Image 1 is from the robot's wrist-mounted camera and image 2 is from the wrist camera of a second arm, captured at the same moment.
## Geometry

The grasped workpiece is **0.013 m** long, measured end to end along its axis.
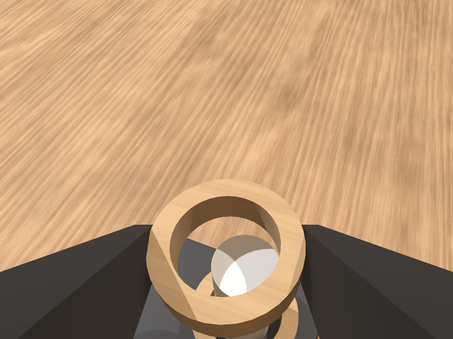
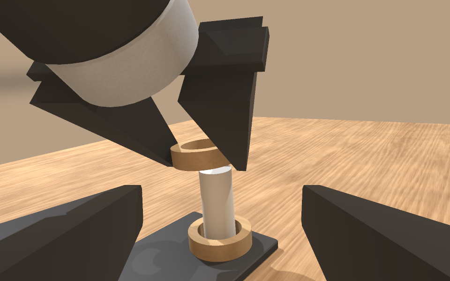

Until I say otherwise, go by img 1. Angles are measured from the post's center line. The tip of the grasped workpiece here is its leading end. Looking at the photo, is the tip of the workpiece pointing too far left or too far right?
It's pointing too far right.

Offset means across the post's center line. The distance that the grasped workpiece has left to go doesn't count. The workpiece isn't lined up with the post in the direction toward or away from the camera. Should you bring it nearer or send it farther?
Farther

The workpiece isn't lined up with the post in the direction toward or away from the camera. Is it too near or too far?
Too near

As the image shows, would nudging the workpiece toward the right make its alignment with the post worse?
No
